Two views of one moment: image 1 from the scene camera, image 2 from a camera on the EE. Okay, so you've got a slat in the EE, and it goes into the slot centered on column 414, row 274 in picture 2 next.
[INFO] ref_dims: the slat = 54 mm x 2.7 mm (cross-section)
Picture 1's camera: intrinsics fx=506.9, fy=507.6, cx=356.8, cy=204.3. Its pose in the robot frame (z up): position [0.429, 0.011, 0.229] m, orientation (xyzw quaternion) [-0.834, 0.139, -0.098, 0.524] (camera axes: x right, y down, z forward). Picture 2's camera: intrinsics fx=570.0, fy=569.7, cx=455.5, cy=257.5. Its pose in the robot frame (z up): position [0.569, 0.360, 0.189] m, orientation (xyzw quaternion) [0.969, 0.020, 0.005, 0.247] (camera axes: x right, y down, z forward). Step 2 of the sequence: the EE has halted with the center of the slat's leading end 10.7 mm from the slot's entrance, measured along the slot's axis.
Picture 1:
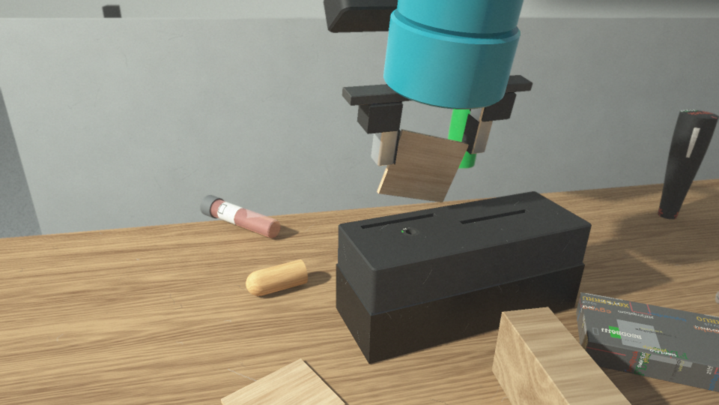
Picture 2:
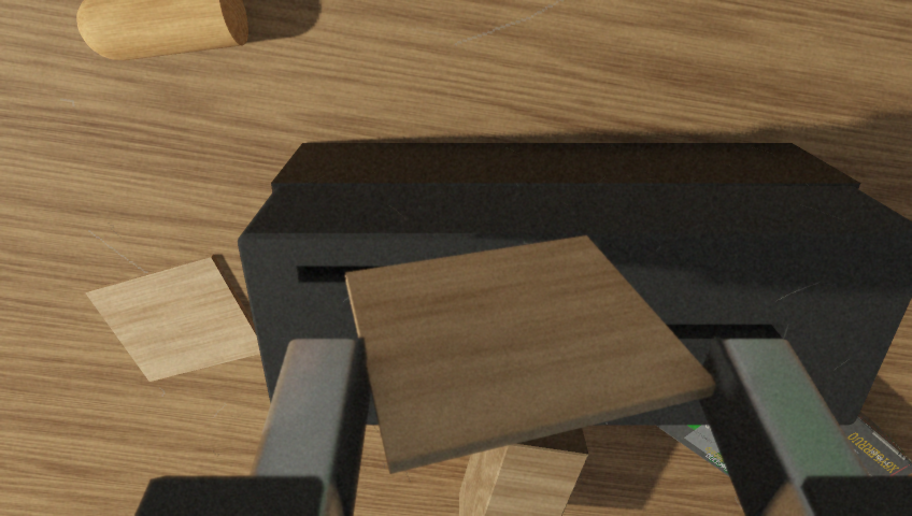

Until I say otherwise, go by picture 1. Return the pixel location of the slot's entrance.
[399, 220]
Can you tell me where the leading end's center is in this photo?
[410, 197]
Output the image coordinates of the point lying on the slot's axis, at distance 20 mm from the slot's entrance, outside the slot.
[400, 193]
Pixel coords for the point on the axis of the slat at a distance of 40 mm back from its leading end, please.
[432, 145]
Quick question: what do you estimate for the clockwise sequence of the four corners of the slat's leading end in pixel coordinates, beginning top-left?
[376, 191], [440, 200], [442, 202], [378, 193]
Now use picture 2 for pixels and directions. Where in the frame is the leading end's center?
[472, 257]
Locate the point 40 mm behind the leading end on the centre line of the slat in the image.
[547, 395]
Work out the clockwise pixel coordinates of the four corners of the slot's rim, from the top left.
[297, 266], [530, 266], [529, 282], [299, 282]
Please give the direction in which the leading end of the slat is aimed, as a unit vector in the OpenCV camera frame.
[-0.28, -0.55, 0.78]
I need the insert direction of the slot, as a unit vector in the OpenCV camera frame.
[0.00, -0.48, 0.88]
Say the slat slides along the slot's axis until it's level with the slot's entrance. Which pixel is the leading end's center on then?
[470, 235]
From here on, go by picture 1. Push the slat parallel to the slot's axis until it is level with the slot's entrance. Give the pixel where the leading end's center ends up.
[409, 211]
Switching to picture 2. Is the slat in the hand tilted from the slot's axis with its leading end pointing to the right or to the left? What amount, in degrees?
left, 17 deg
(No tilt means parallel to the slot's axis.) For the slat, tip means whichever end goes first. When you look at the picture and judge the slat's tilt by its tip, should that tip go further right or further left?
The tip should go further right.
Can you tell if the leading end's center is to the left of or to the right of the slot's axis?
right
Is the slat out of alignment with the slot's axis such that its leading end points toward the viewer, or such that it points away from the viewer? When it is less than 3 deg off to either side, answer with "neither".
toward
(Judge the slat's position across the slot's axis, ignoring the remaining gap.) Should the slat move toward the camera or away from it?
away
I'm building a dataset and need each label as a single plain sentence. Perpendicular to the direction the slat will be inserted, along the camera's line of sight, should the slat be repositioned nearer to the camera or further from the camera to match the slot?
It should be repositioned further from the camera.
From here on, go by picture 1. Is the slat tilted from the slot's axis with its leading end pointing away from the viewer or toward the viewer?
toward
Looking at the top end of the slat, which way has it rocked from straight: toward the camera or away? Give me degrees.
Away from the camera, 2°
